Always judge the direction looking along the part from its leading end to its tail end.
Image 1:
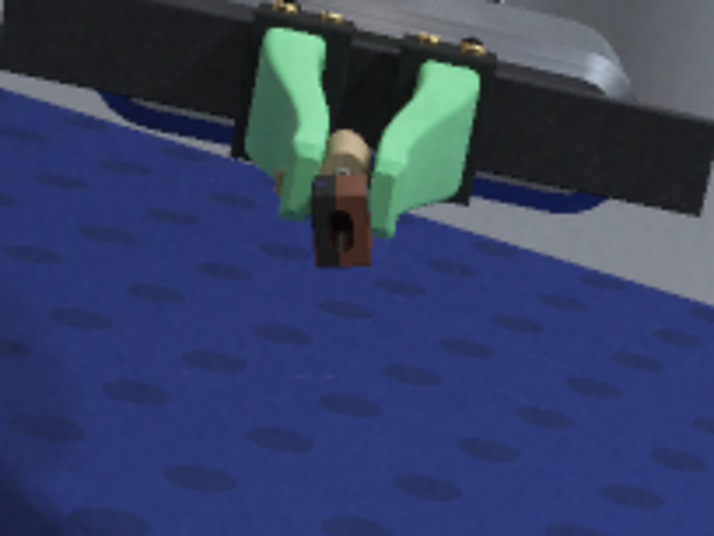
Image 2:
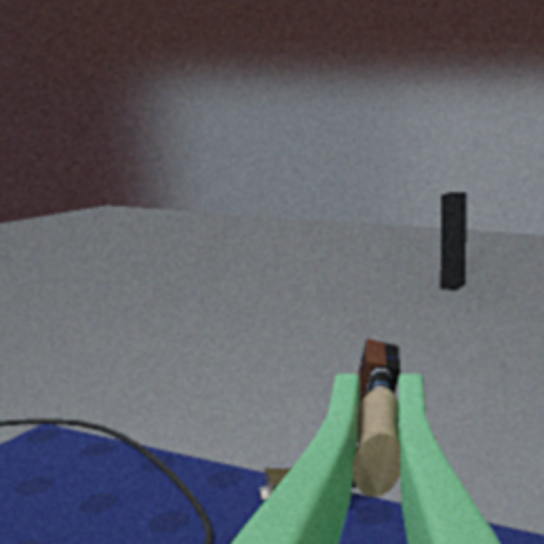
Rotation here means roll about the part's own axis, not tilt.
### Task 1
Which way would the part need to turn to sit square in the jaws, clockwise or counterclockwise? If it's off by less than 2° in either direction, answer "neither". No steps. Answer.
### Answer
Clockwise
